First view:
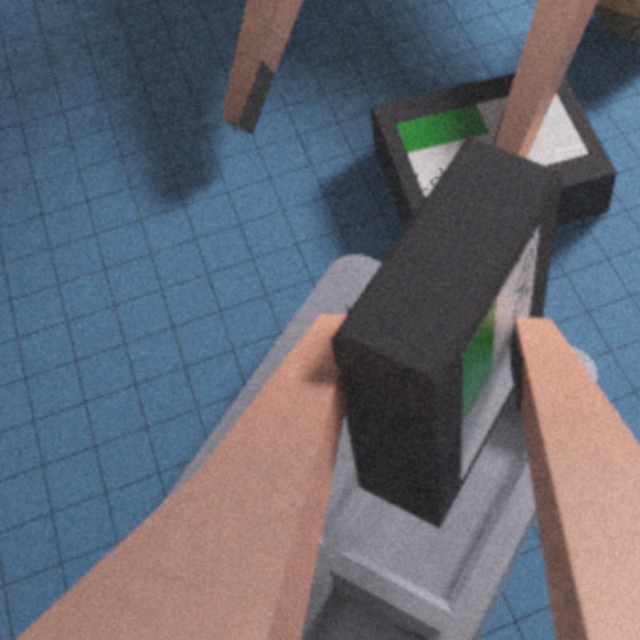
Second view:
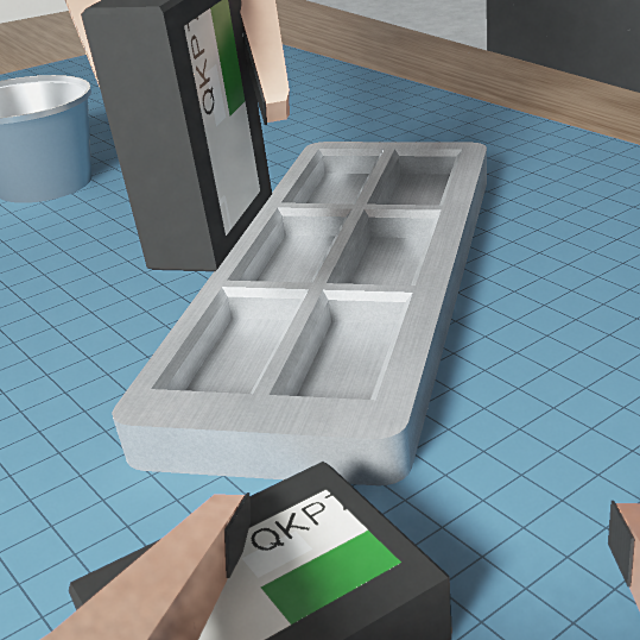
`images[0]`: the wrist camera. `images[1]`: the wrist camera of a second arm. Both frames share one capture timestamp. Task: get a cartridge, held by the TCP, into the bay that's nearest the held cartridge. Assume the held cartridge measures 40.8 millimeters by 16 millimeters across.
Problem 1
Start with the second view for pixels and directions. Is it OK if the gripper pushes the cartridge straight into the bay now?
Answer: Yes. It's lined up and straight, so guide it straight in.
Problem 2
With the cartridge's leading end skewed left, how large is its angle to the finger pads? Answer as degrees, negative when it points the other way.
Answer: +1
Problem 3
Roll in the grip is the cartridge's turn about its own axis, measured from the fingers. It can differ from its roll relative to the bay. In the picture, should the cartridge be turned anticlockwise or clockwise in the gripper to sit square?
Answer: anticlockwise
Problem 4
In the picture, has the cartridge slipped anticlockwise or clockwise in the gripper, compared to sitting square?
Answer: clockwise
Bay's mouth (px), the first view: [453, 474]
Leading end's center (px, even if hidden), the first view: [453, 414]
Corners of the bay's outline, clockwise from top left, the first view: [459, 365], [546, 405], [447, 599], [352, 548]
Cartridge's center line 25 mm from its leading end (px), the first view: [453, 346]
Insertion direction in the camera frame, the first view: [0.02, 0.59, 0.80]
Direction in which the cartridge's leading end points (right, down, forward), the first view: [0.02, 0.59, 0.80]
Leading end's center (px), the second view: [214, 231]
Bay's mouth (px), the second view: [236, 335]
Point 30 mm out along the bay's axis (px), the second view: [213, 224]
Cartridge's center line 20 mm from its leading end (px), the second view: [197, 147]
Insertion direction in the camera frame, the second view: [0.05, 0.80, 0.59]
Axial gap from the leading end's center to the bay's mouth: 28.0 mm
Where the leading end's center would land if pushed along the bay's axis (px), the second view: [236, 335]
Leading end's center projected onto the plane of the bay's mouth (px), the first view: [453, 474]
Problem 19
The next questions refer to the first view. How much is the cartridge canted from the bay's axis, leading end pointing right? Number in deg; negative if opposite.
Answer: 0
